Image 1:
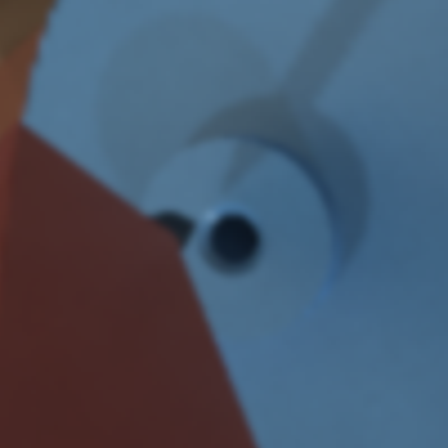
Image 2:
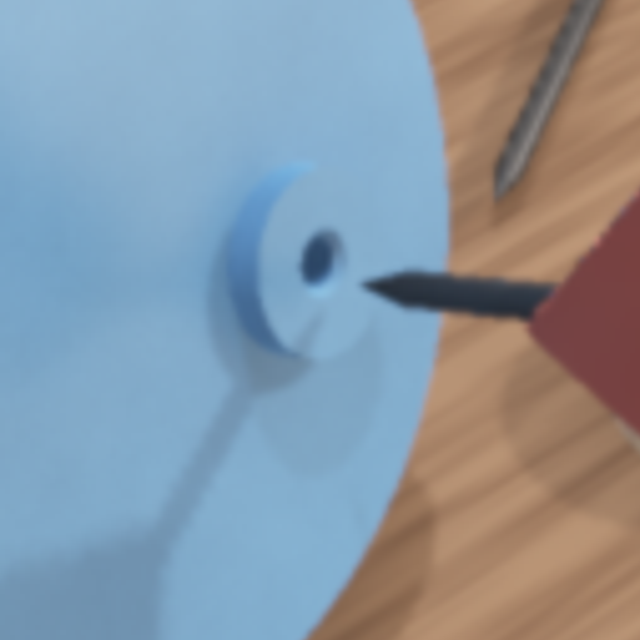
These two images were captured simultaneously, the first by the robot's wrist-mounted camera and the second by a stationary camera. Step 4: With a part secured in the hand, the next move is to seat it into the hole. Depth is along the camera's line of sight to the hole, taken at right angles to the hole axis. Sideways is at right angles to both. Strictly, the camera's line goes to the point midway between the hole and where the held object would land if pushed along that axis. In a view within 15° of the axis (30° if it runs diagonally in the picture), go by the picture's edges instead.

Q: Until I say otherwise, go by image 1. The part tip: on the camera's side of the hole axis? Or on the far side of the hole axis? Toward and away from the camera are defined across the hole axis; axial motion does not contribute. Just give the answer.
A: Far side
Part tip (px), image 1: (193, 223)
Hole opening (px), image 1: (230, 239)
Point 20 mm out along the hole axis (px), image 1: (159, 268)
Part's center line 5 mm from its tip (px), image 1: (176, 229)
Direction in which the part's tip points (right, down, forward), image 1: [0.48, -0.06, 0.88]
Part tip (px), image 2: (362, 284)
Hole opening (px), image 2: (324, 262)
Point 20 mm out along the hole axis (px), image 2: (471, 276)
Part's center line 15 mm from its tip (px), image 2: (473, 295)
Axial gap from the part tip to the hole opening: 3 mm
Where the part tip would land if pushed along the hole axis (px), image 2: (339, 282)
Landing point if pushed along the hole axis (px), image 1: (204, 220)
